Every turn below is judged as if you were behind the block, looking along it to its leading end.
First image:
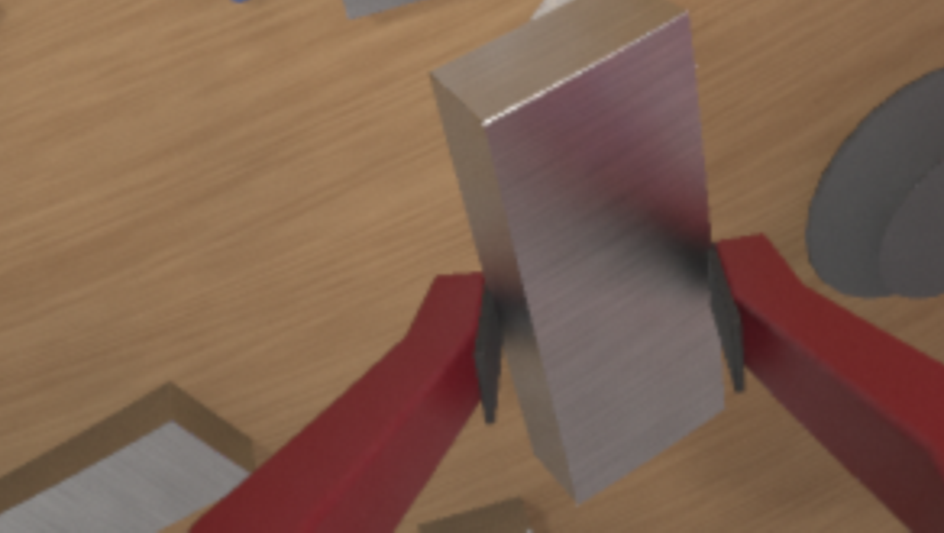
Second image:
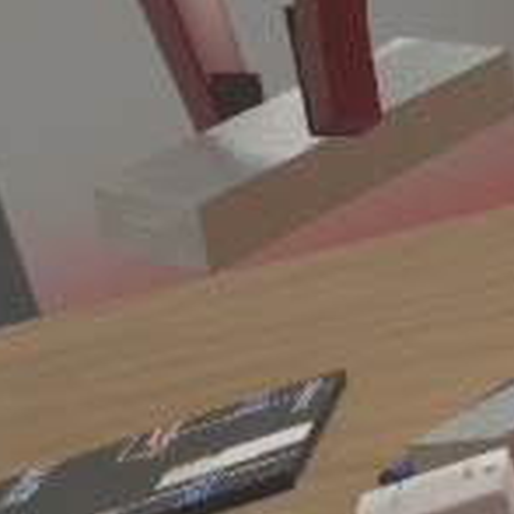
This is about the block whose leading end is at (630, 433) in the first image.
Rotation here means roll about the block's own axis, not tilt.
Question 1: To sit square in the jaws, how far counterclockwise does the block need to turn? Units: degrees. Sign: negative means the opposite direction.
-31
